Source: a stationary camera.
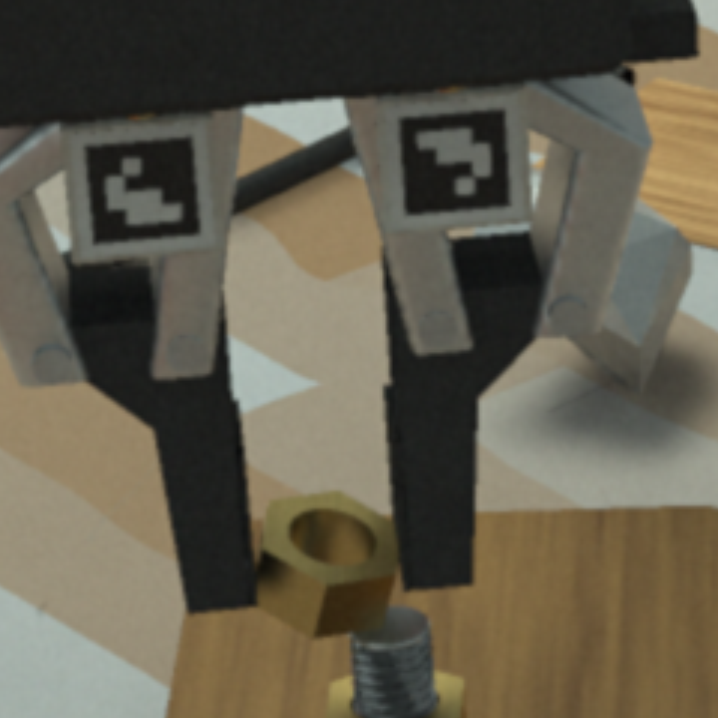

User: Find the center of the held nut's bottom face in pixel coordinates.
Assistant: (318, 592)
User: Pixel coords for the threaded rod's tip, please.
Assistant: (389, 624)
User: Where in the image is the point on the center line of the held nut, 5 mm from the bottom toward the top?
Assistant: (326, 560)
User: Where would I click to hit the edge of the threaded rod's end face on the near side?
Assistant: (391, 645)
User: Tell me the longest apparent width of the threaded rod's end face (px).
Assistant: 81
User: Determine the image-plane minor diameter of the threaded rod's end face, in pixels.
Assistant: 41
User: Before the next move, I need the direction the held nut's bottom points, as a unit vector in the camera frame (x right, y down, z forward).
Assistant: [-0.24, 0.82, 0.52]
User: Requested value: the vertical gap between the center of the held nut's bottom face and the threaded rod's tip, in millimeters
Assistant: 3
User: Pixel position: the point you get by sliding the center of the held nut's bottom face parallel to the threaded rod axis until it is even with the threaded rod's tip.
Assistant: (320, 616)
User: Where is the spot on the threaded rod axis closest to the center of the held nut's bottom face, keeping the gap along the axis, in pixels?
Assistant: (387, 600)
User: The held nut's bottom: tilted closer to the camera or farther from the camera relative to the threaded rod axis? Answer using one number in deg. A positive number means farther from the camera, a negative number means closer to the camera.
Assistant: 9
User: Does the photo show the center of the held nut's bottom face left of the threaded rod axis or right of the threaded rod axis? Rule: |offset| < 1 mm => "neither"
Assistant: Left
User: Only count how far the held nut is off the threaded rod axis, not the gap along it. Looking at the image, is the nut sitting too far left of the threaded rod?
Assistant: Yes
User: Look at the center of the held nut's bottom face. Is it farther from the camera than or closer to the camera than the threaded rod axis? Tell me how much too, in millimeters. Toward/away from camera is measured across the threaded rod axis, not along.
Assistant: 3 mm farther
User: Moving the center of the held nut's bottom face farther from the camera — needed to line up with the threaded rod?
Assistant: No
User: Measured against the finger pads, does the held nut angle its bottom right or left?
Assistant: Left
